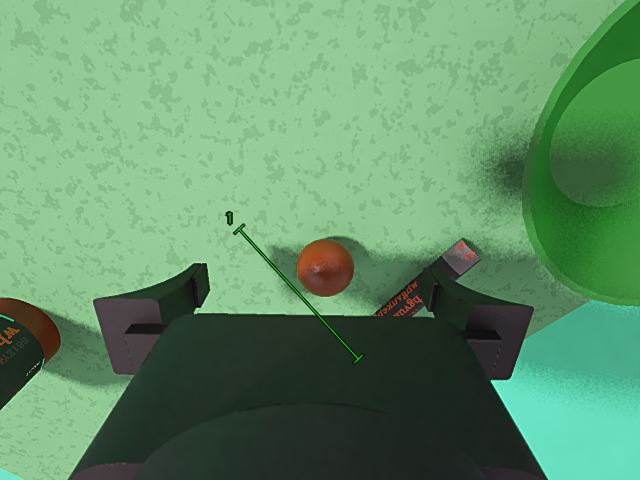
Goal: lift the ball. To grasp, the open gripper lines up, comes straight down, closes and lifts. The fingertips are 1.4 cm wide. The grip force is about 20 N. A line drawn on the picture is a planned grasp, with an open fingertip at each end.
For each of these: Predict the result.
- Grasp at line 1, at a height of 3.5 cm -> The fingers miss it, and close on air.
